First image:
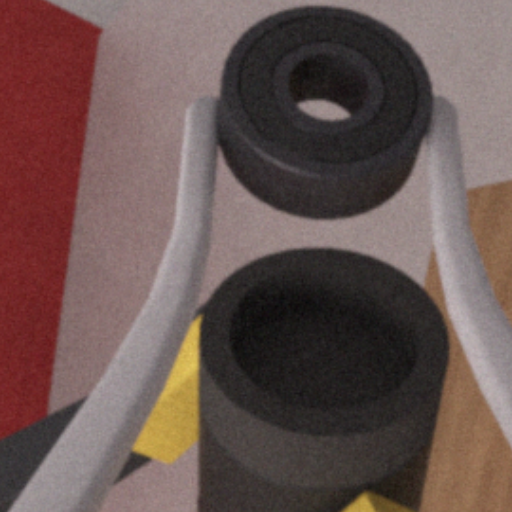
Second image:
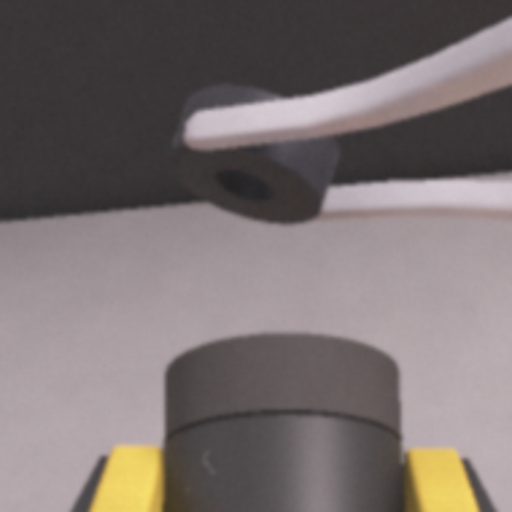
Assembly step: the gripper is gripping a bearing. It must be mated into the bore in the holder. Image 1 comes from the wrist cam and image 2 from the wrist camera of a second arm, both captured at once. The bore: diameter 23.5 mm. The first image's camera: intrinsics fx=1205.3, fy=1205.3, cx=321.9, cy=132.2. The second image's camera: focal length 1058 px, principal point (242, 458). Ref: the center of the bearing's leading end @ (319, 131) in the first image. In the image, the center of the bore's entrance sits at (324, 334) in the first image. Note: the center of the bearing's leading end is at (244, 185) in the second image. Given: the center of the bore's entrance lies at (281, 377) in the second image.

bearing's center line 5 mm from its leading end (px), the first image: (324, 105)
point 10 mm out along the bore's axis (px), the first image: (330, 276)
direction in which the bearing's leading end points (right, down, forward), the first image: [-0.12, 0.55, 0.82]
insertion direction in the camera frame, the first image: [-0.07, 0.79, 0.61]
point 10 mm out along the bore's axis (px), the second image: (280, 307)
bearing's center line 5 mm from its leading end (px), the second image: (255, 153)
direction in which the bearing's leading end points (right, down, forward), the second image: [-0.30, 0.94, -0.16]
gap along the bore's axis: 28 mm
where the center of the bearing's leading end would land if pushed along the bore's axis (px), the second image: (245, 376)
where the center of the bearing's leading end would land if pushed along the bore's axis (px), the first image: (304, 308)

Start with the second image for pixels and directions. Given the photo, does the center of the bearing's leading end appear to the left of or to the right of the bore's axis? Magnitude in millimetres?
left, 5 mm

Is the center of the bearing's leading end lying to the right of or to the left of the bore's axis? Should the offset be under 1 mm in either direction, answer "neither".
left

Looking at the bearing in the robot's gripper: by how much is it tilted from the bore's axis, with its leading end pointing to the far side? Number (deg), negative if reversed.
5

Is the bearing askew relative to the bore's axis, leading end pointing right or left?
left

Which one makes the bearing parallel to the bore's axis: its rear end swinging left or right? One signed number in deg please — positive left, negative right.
17
